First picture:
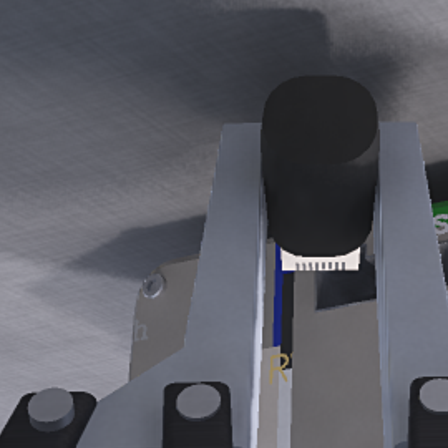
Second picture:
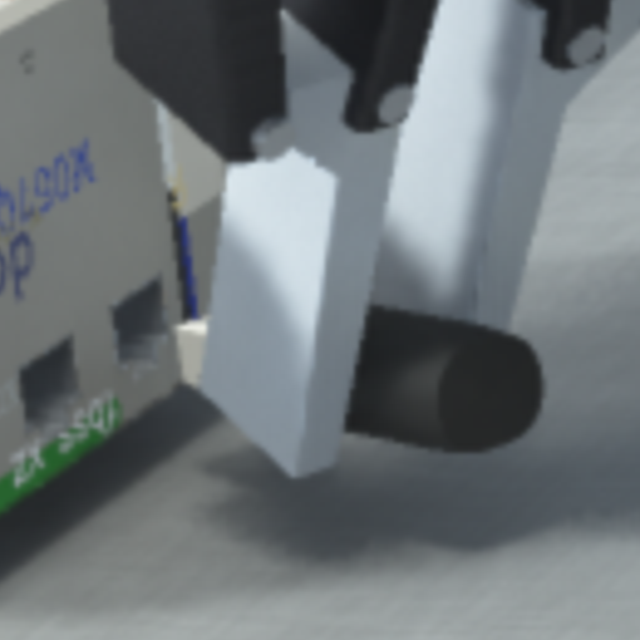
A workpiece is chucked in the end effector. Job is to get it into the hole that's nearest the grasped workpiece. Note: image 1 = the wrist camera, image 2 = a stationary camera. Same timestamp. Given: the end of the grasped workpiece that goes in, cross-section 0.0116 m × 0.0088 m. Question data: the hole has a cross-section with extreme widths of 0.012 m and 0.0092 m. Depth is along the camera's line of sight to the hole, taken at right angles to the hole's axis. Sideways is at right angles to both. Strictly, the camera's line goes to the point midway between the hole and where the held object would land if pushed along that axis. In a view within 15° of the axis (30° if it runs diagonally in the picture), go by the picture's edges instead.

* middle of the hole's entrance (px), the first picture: (350, 282)
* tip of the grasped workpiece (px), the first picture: (320, 250)
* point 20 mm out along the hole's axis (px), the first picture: (287, 240)
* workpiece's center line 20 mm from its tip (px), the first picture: (320, 203)
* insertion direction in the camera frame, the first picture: [0.41, 0.46, 0.79]
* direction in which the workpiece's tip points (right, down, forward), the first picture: [-0.07, 0.48, 0.87]
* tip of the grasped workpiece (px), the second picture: (221, 341)
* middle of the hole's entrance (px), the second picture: (139, 321)
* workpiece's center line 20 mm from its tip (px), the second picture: (328, 361)
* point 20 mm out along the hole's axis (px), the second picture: (302, 324)
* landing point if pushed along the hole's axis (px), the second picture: (142, 339)
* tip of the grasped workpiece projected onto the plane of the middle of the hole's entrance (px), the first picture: (349, 270)
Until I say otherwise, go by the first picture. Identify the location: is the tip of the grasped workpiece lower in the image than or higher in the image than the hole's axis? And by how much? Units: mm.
higher, 1.6 mm
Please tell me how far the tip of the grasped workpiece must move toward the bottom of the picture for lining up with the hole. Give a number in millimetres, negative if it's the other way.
1.6
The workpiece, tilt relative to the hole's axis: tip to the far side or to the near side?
far side
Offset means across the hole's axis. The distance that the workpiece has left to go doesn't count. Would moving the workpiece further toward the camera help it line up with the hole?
Yes
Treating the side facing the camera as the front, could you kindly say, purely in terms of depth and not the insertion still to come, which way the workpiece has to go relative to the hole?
Toward the front
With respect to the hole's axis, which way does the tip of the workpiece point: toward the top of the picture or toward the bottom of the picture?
down
